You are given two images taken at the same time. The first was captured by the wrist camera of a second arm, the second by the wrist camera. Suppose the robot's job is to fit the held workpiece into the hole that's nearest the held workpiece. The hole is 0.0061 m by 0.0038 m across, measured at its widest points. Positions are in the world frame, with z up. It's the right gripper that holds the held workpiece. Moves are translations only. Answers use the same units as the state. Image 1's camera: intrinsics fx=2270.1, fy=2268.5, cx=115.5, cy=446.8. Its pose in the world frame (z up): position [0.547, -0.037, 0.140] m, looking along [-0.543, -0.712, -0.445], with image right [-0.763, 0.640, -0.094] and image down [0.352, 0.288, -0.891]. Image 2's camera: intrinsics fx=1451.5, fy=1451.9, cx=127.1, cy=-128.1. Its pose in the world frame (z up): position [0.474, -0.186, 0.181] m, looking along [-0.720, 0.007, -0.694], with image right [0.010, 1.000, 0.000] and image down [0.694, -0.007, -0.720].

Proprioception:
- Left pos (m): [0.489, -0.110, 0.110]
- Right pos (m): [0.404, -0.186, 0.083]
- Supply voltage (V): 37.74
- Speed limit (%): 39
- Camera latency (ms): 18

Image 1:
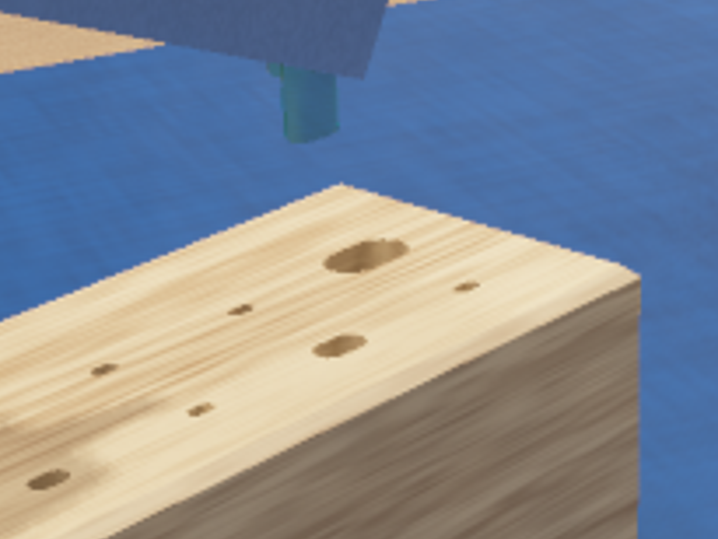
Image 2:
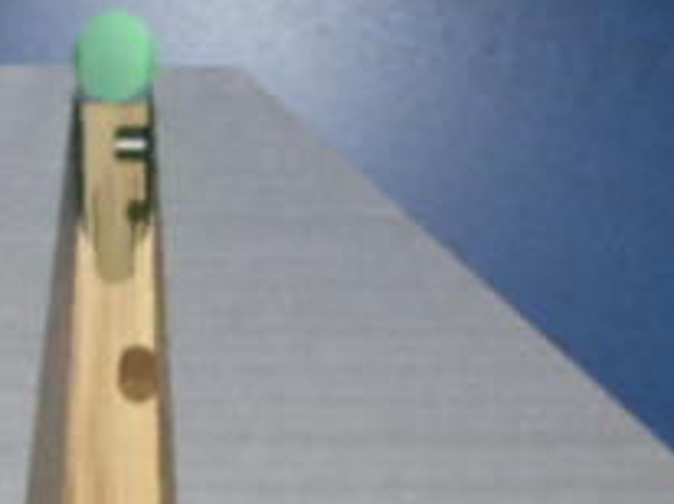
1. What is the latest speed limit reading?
39%
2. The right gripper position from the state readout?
[0.404, -0.186, 0.083]
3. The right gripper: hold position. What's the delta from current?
[0.000, 0.000, 0.000]
